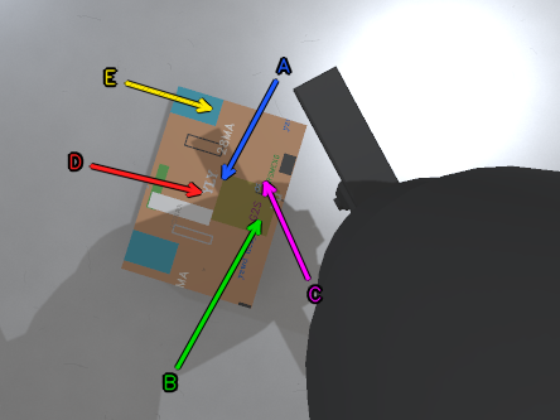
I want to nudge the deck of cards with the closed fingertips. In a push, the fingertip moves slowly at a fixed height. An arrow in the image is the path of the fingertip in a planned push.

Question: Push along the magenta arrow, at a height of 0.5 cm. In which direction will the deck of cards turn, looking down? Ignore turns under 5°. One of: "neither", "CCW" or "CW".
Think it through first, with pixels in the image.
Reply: The push goes from (308, 278) to (265, 183).
In the image, it goes mostly up.
The center of mass is at (217, 194).
The push's line passes right of the center of mass.
Pushing up, right of the center of mass, turns it counterclockwise.
Answer: CCW
